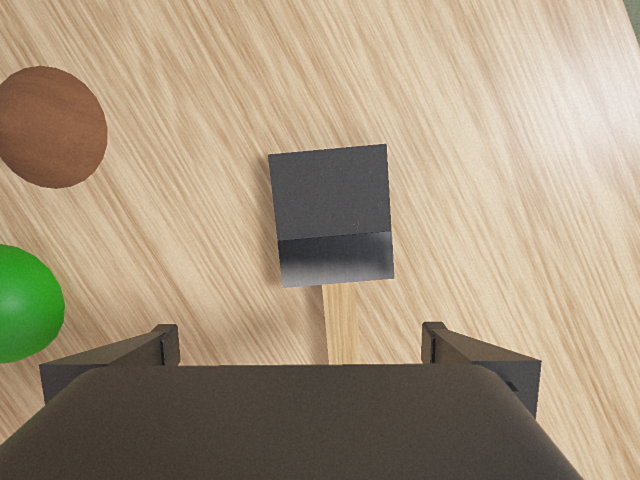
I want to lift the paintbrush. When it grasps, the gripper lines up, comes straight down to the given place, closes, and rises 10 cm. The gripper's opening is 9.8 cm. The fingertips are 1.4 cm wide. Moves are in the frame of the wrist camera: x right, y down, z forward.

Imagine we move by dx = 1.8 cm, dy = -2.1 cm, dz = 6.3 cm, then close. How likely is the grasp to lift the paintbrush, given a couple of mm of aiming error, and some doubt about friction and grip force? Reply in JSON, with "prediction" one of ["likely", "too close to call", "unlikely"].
{"prediction": "likely"}

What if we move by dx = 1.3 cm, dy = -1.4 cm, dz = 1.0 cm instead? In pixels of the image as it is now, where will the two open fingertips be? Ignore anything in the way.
(216, 304) and (445, 302)

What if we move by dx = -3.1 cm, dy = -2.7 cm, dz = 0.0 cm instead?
(103, 277) and (345, 275)
